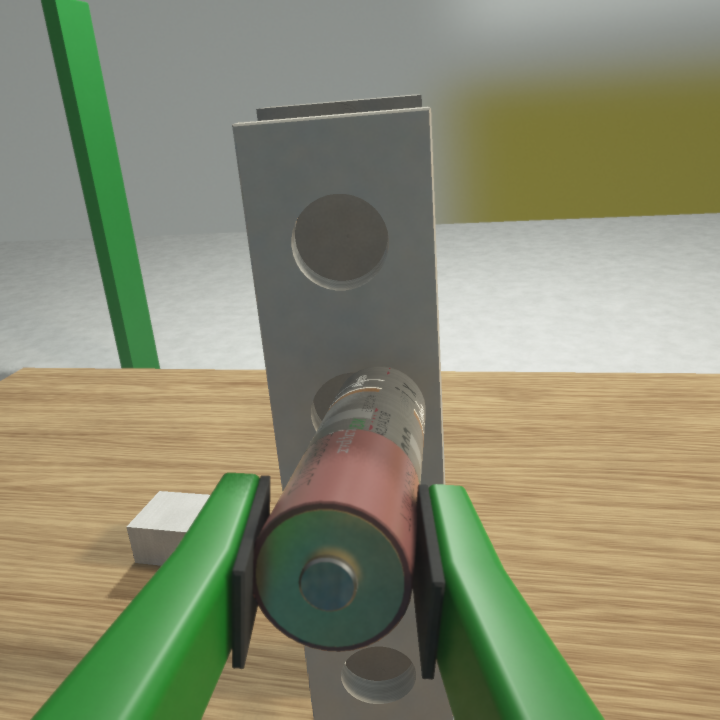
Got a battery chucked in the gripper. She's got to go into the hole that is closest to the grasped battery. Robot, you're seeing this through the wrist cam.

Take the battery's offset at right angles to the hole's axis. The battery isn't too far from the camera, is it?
No, it isn't.
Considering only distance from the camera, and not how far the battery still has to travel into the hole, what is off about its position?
It is too close to the camera
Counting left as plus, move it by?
5.2 mm
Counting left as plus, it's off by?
-5.2 mm
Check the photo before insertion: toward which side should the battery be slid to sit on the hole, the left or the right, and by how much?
The left, 5.2 mm
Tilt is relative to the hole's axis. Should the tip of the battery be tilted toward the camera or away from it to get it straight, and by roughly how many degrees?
Toward the camera, 9°
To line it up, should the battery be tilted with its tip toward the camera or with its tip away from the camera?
Tilt it 9° with its tip toward the camera.
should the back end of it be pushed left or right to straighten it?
right
